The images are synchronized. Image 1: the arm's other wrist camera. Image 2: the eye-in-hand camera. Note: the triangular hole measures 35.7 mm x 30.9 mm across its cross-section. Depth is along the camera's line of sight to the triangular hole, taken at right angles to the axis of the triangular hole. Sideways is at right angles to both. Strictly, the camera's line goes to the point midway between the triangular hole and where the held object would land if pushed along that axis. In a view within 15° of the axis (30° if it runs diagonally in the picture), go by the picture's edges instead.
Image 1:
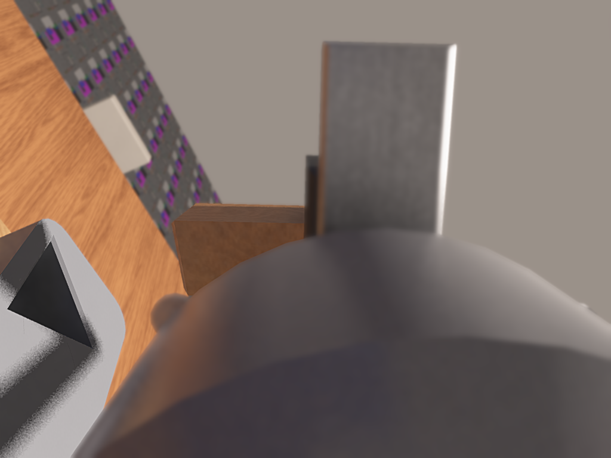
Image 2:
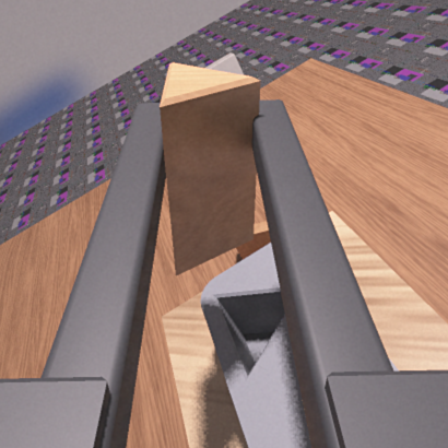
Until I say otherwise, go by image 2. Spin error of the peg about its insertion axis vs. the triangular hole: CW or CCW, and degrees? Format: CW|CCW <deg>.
CW 17.2
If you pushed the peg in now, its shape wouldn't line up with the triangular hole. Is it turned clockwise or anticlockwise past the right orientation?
It's turned clockwise past it.
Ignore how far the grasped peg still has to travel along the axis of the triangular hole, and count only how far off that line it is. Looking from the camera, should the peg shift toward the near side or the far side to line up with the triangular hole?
Near side
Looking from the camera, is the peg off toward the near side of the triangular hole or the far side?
Far side
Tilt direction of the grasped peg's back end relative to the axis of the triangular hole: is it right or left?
Right
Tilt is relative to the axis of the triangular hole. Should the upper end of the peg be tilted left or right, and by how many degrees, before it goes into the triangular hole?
Left, 22.2 degrees
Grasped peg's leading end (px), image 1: (182, 239)
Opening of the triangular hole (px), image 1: (55, 297)
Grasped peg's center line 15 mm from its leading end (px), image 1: (234, 240)
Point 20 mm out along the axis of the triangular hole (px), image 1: (117, 271)
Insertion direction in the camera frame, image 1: [-0.92, 0.38, 0.09]
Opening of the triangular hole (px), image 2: (252, 316)
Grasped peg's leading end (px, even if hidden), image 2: (203, 243)
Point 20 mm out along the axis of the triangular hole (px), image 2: (231, 285)
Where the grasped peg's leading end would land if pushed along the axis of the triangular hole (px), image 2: (249, 310)
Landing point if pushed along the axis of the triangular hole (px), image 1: (58, 291)
